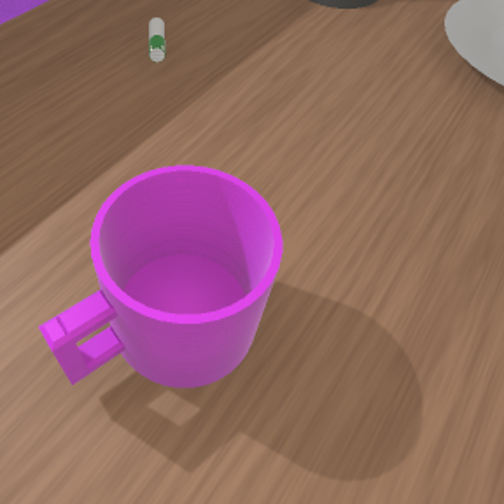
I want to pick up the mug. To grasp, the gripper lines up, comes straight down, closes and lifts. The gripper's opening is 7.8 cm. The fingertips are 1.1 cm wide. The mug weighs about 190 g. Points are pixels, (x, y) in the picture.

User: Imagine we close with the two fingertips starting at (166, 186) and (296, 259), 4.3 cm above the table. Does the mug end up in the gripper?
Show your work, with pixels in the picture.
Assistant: Way in: clear.
The fingers overlap it by 3.2 cm from their tips.
They meet a corner or a slope.
That's too steep for friction to hold.
Answer: No
